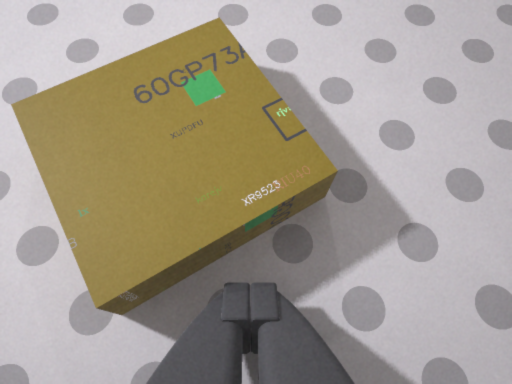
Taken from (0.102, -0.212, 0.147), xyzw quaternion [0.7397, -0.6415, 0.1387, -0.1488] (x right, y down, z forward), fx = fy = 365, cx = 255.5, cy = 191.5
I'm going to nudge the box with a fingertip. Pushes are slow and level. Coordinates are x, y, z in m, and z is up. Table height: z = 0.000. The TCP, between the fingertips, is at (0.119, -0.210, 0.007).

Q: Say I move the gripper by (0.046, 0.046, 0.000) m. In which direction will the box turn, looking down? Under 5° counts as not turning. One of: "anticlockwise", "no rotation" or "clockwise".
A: clockwise
